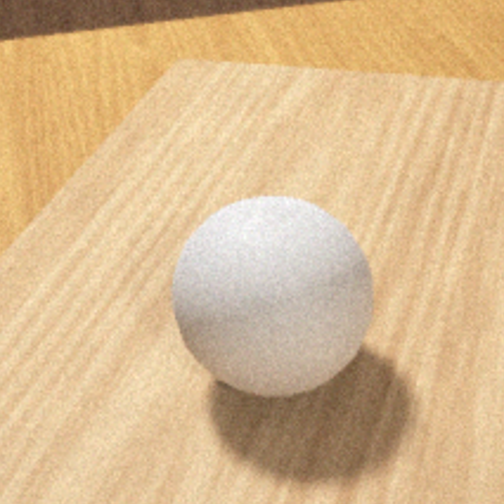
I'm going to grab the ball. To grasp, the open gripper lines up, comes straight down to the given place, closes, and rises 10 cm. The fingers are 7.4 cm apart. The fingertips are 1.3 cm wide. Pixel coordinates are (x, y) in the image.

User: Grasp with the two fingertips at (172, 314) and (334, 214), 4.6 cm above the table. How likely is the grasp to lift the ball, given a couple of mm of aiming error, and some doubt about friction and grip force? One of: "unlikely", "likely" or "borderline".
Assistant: borderline
